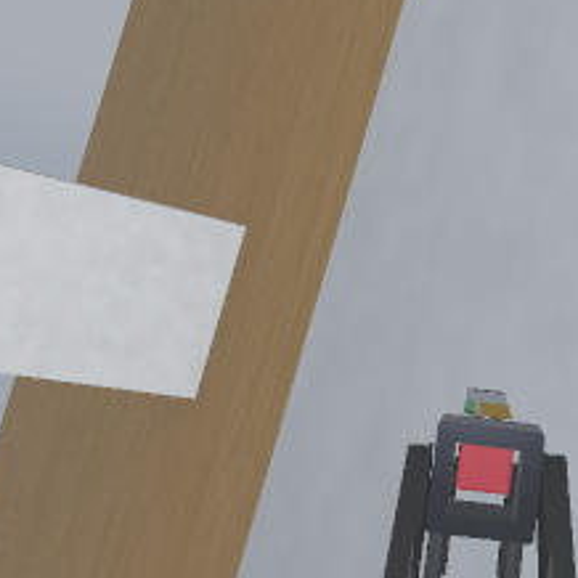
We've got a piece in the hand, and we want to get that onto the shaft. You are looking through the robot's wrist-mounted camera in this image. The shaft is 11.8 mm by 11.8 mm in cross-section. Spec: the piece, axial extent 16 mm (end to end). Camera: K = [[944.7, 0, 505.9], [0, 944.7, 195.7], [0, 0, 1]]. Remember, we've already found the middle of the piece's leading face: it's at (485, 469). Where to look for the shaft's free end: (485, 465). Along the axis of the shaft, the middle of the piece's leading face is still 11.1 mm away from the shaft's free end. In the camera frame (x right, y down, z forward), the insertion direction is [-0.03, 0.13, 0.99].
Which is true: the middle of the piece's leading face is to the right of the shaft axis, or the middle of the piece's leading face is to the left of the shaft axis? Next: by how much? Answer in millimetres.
0.1 mm left

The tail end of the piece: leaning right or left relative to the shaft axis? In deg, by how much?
0°

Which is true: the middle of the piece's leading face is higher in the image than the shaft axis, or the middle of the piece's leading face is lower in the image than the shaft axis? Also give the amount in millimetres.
0.8 mm higher
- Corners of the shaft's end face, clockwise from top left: (465, 439), (511, 444), (505, 491), (459, 486)
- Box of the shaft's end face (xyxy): [459, 439, 511, 491]
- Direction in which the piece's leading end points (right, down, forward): [-0.03, 0.13, 0.99]
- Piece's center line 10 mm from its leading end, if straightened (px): (485, 477)
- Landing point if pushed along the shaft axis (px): (485, 461)
